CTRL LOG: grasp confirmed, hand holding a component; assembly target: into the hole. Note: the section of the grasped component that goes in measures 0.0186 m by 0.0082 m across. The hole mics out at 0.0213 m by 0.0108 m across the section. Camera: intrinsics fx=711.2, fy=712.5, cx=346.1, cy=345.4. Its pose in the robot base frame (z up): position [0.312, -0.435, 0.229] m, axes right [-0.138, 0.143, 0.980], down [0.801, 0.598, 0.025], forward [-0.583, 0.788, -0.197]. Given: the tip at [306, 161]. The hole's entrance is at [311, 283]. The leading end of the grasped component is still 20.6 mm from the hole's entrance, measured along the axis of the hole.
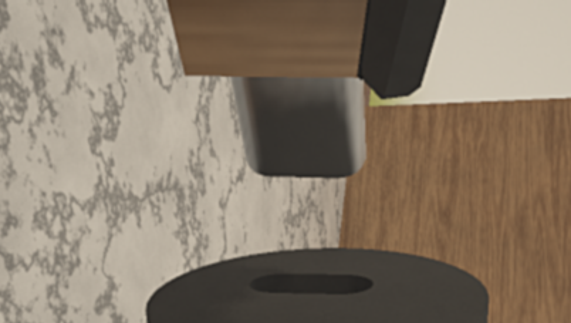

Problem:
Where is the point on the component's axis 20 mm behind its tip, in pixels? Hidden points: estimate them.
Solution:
[292, 38]
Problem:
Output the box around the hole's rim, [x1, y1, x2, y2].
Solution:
[249, 273, 373, 294]
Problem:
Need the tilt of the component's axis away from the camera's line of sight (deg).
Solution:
53°
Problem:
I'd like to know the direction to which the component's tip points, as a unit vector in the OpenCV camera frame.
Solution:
[0.05, 0.62, 0.78]
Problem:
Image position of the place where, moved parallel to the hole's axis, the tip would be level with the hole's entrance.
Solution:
[311, 287]
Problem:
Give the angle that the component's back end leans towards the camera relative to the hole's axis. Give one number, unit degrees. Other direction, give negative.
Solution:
28
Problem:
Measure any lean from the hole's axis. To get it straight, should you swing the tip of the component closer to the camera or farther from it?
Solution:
closer
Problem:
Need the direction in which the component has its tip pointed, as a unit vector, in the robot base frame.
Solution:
[0.03, 1.00, -0.09]
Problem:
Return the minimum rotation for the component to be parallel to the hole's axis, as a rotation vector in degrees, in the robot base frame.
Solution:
[3, -3, -28]
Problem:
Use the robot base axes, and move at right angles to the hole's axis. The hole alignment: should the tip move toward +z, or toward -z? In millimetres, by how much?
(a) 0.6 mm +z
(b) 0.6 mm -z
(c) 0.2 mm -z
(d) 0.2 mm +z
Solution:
b
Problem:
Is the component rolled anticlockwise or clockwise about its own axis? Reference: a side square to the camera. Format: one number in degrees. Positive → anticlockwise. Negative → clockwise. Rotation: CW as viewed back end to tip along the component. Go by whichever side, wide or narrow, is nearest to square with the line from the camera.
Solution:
-11
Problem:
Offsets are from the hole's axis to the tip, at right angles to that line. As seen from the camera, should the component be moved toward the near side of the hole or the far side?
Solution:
far
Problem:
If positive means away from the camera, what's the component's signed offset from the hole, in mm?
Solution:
-2.4 mm
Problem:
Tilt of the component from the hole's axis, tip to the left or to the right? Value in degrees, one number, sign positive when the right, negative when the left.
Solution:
3
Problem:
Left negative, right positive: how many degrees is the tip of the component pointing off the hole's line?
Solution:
3°
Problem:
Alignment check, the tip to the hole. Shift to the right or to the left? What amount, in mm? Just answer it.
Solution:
0.0 mm
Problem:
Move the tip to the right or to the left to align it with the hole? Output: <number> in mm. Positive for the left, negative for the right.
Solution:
0.0
